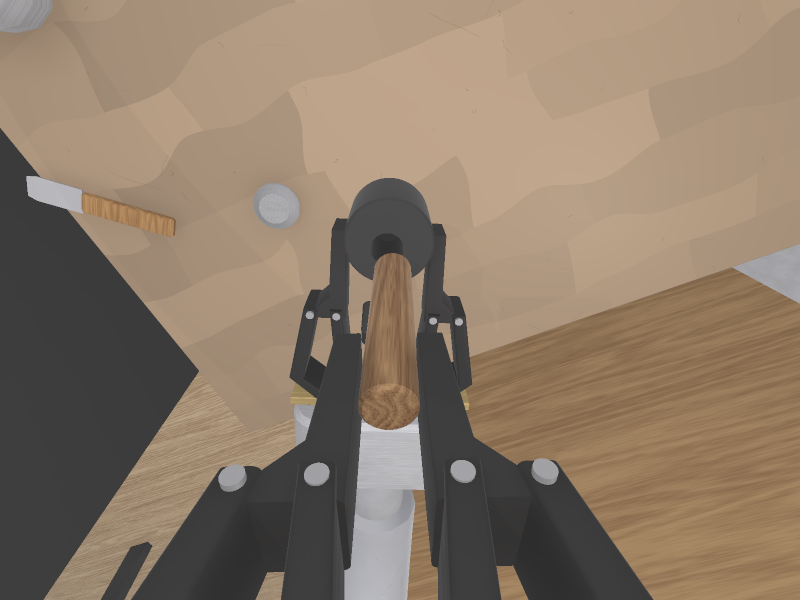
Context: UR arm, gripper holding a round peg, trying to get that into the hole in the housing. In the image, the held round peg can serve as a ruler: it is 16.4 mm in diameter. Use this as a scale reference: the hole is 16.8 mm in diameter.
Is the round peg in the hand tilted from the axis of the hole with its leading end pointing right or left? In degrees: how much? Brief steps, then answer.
Leading end at [392, 269]
50 mm back along its center line: [390, 330]
If it were straight, that would be at [392, 330]
The difference has a component of 1.9 px left
At about 2.93 px/mm, that's 1.9 / 2.93 = 0.6 mm
Its rear end leans asin(0.6 / 50) = 1° that way, so its leading end points right
=> Right, 1 degree
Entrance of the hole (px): [387, 249]
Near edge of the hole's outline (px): [387, 233]
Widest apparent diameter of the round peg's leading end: 31 px
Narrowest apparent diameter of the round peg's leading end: 28 px
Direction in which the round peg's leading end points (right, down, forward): [0.00, -0.49, 0.87]
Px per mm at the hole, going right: 2.0
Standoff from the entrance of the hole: 23.6 mm
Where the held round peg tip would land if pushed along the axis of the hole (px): [392, 249]
